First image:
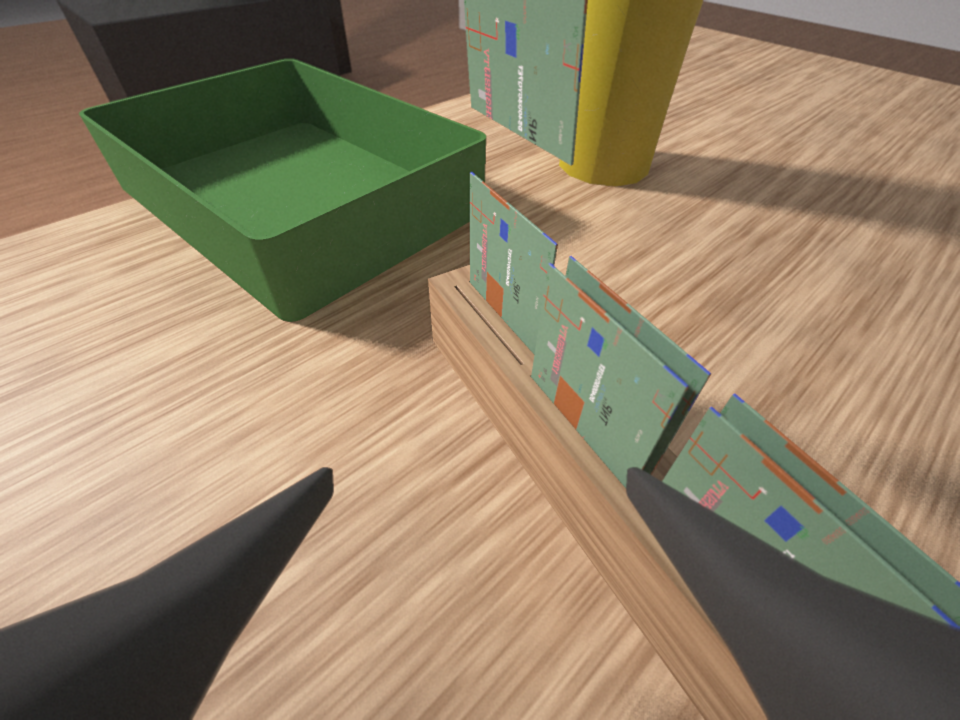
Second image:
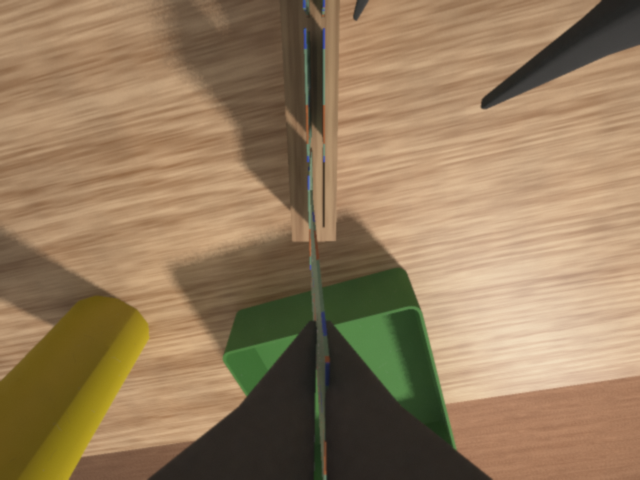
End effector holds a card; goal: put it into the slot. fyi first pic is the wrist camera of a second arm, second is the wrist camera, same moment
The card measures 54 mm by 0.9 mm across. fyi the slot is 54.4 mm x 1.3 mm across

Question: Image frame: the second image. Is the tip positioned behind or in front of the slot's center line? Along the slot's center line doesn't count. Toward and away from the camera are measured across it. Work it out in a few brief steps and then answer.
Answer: The second image: tip at [311, 245], slot at [323, 189]
The first image: tip at [516, 133], slot at [486, 322]
Let g be the gap along the axis, d the offset away from the second image's camera, and s the offset to the right in the second image
s ≈ -6.0 mm
In the second image it looks 24.5 mm out along the axis: 0.36 g + 0.93 d + 0.03 s = 24.5
In the first image it looks 56.6 mm out along the axis: 0.73 g + 0.58 d - 0.36 s = 56.6
Solving: g = 77.2 mm, d = -3.4 mm
=> In front

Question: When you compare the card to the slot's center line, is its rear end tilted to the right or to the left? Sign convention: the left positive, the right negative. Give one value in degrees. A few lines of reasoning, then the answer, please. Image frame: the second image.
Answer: Tip at [311, 245]
50 mm back along its center line: [317, 327]
If it were straight, that would be at [308, 321]
The difference has a component of 9.2 px to the right
At about 3.05 px/mm, that's 9.2 / 3.05 = 3.0 mm
Its rear end leans asin(3.0 / 50) = 3° that way, so its tip points to the left
=> -3

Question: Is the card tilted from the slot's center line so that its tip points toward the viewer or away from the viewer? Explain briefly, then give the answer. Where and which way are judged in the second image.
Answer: If it were straight, the card would be seen about 30° from end-on
It's seen about 33° from end-on
Its rear end leans 33 - 30 = 3° away from the viewer, so its tip points toward the viewer
=> Toward
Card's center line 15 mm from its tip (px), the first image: [516, 76]
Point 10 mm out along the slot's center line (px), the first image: [487, 304]
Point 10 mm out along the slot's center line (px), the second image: [323, 195]
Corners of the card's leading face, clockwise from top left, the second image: [310, 192], [312, 192], [313, 289], [311, 289]
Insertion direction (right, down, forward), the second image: [0.00, -0.49, 0.87]
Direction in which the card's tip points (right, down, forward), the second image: [-0.06, -0.53, 0.85]
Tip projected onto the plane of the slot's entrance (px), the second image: [314, 185]
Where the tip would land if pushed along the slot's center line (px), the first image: [502, 321]
